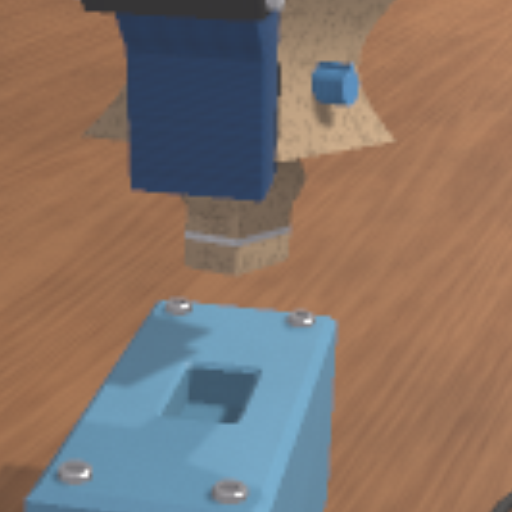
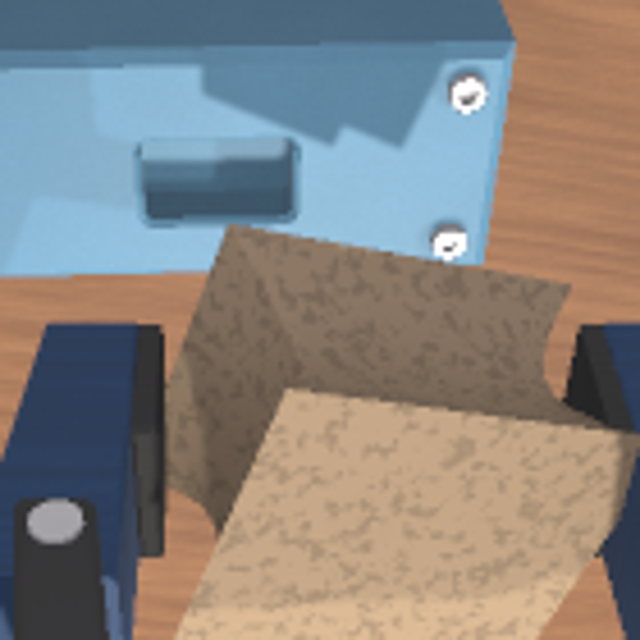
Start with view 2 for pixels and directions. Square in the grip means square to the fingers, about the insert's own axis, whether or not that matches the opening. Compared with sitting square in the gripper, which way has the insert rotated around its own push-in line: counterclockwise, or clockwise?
It has rotated clockwise, by 19 degrees.

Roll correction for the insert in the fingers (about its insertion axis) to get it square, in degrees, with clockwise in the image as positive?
-19°

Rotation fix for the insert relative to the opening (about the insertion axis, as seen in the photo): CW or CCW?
CCW

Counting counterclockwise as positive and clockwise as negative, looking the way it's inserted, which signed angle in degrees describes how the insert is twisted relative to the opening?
-19°

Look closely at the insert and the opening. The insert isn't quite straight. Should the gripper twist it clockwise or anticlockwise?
anticlockwise

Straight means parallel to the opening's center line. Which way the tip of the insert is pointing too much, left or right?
It points too much to the left.

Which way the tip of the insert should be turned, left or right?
It should be turned to the right.

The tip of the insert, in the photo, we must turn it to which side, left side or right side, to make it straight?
right

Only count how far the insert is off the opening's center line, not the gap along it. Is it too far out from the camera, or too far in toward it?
Too far out from the camera, 3 mm.

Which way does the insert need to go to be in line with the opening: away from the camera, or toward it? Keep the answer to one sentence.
It needs to go toward the camera.

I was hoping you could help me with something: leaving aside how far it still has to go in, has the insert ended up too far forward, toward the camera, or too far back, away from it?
back

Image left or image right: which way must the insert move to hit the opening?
Image left
